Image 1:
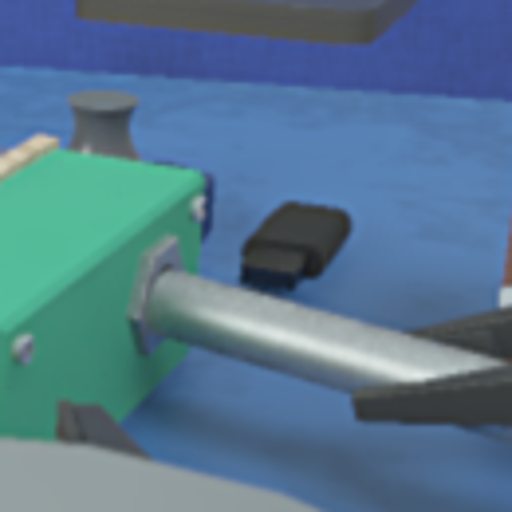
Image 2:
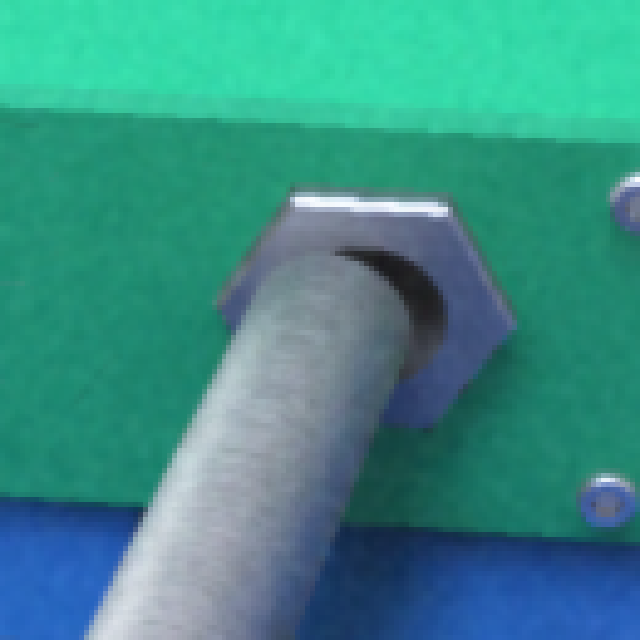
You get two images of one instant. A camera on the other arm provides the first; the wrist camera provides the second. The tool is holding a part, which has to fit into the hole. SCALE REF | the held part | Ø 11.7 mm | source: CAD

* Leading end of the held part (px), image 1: [164, 302]
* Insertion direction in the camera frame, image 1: [-0.85, -0.18, 0.49]
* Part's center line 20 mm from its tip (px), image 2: [261, 479]
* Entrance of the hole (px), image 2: [364, 319]

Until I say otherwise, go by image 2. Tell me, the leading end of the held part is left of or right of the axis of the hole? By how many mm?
2 mm left

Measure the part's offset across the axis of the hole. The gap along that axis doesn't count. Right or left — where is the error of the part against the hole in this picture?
Left
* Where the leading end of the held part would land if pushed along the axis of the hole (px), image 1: [158, 301]

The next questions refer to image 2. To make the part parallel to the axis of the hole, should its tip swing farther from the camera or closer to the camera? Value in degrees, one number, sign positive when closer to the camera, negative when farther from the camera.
-1
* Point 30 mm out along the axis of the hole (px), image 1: [332, 330]
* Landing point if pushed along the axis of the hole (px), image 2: [332, 316]
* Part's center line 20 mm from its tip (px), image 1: [267, 332]
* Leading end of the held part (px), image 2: [331, 324]
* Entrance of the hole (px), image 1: [163, 297]

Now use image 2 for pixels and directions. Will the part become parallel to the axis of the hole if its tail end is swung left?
No

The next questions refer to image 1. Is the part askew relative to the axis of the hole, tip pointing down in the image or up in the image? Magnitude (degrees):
5° up
